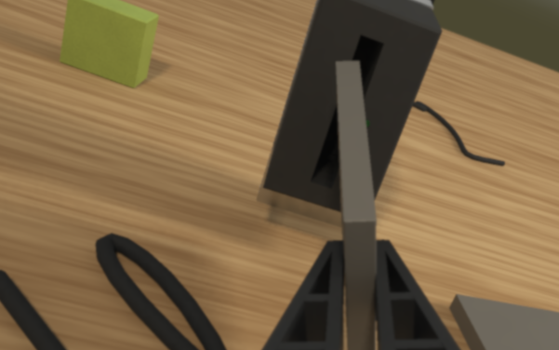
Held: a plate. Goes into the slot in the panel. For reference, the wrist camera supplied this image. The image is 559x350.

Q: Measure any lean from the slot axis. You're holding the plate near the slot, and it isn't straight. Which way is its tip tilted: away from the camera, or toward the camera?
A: toward
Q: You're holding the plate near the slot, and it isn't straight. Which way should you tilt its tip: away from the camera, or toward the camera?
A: away
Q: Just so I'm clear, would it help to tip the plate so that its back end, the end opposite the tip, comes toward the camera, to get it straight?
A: Yes
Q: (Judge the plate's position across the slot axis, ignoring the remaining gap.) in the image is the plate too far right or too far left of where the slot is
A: too far right
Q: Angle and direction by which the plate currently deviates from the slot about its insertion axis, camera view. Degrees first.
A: 20° counterclockwise
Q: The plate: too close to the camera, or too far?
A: Too far
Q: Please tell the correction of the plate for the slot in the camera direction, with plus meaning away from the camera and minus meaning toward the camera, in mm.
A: -2 mm
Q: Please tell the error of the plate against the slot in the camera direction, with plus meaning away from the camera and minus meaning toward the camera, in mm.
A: +2 mm
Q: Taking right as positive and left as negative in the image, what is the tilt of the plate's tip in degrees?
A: -3°
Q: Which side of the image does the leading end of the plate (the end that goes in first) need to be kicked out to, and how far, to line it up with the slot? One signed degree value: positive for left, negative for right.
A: -3°
